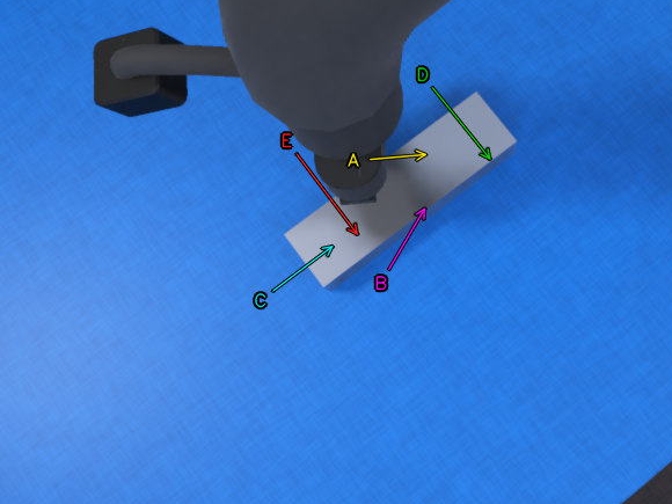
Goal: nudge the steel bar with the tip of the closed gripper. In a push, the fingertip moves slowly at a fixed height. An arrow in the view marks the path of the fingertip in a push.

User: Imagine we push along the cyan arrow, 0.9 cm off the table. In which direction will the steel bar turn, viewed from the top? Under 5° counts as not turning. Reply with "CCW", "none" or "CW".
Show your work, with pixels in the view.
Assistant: The push goes from [272, 291] to [332, 246].
In the view, it goes mostly right.
The center of mass is at [403, 192].
The push's line passes through the center of mass.
Pushing right, through the center of mass, slides it with almost no turn.
Answer: none
